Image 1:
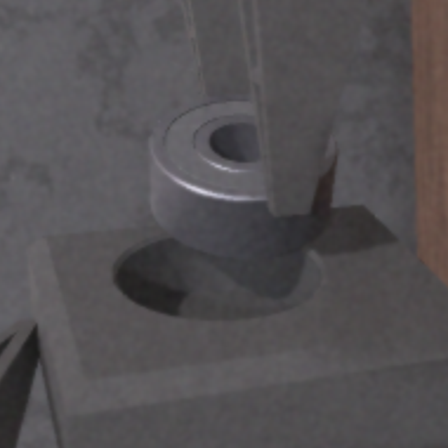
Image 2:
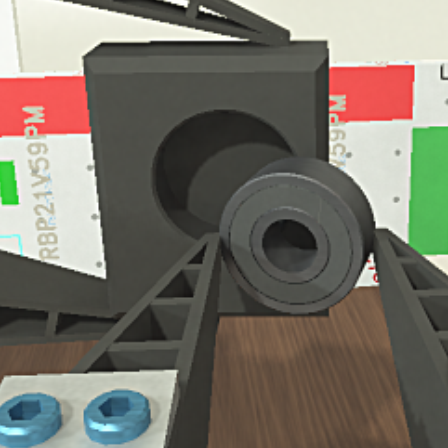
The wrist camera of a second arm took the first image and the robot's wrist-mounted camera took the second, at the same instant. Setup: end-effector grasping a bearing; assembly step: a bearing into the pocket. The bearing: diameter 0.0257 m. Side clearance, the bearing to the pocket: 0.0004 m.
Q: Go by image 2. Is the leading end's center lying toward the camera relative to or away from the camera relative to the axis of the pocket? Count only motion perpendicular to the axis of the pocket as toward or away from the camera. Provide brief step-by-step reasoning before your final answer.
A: Image 2: leading end at [305, 225], pocket at [227, 183]
Image 1: leading end at [241, 200], pocket at [220, 269]
Let g be the gap along the axis, d the offset away from image 2's camera, and s the offset to the right in image 2
s ≈ 15.1 mm
In image 2 it looks 3.2 mm out along the axis: 0.37 g + 0.92 d - 0.13 s = 3.2
In image 1 it looks 9.8 mm out along the axis: 0.9 g + 0.04 d + 0.44 s = 9.8
Solving: g = 3.3 mm, d = 4.3 mm
Answer: away
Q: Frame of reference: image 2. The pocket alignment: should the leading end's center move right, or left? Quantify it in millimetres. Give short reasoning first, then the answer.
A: Leading end at [305, 225], pocket at [227, 183]
Gap along the axis ≈ 3.4 mm
Pushed straight in, it lands at [305, 217]
Its miss has a component of 82.8 px right
Scale that way ≈ 5.49 px/mm
Offset = 82.8 / 5.49 = 15.1 mm
Answer: 15.1 mm left
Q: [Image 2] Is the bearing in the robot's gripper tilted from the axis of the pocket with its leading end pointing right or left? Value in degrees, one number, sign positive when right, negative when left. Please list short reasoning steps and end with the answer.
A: Leading end at [305, 225]
10 mm back along its center line: [289, 246]
If it were straight, that would be at [304, 249]
The difference has a component of 15.2 px left
At about 5.95 px/mm, that's 15.2 / 5.95 = 2.6 mm
Its rear end leans asin(2.6 / 10) = 15° that way, so its leading end points right
Answer: +15
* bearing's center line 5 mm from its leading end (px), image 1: [242, 171]
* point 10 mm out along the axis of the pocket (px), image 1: [220, 197]
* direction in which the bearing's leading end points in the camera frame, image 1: [-0.08, 0.78, 0.62]
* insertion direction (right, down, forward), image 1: [-0.03, 0.92, 0.40]
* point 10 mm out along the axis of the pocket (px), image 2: [220, 204]
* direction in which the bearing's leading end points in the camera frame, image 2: [0.27, -0.31, 0.91]
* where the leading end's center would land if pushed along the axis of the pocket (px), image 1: [240, 222]
